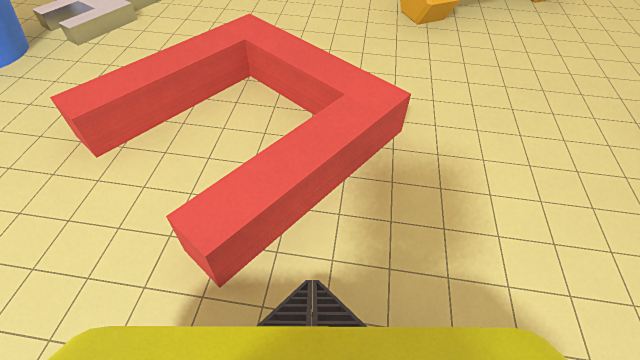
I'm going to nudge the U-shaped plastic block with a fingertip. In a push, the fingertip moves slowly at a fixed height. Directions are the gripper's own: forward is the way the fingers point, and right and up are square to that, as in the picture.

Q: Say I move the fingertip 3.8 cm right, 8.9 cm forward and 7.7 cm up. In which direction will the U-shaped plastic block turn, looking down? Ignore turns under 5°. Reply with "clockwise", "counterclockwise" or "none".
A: counterclockwise
